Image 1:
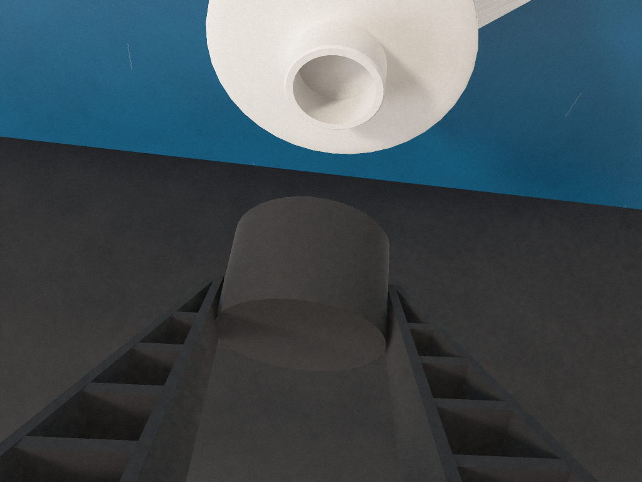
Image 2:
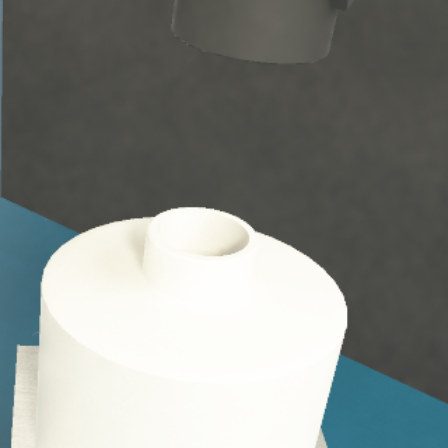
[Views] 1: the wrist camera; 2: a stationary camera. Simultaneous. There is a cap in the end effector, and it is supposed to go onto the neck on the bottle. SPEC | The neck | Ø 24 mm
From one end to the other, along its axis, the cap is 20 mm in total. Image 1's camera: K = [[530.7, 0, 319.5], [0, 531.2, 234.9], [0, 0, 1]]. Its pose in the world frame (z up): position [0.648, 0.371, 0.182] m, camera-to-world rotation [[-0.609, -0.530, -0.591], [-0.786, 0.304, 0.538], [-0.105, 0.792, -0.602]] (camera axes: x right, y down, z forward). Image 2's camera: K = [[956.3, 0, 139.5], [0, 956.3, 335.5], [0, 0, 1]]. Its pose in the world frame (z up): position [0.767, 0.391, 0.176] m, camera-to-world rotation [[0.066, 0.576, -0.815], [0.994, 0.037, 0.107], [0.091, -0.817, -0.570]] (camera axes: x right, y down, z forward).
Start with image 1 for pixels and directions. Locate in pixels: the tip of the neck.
(334,91)
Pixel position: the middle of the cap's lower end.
(312,243)
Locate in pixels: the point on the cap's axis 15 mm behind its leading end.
(303,311)
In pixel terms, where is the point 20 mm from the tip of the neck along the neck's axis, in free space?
(325,151)
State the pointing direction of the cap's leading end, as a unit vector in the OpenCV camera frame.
[0.10, -0.82, 0.56]
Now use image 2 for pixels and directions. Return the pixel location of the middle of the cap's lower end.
(249,39)
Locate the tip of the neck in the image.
(203,232)
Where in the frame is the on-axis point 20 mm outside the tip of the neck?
(216,144)
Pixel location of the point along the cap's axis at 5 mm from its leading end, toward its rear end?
(254,13)
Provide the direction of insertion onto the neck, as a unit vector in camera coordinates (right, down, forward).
[-0.09, 0.82, 0.57]
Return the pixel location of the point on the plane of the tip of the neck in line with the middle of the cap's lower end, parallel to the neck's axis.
(220,223)
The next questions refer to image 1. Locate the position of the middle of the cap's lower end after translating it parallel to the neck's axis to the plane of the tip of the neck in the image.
(330,112)
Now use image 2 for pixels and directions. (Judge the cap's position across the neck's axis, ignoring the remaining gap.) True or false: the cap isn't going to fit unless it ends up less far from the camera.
True
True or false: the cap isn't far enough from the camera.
False
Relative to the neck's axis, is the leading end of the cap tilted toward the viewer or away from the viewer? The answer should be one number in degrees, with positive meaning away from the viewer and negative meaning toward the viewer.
-2.6
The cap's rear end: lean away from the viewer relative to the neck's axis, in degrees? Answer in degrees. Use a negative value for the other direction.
2.6
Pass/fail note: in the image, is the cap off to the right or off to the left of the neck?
Off to the right
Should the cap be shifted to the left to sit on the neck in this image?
Yes
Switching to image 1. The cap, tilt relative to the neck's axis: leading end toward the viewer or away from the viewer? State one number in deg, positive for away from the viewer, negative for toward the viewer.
-2.8
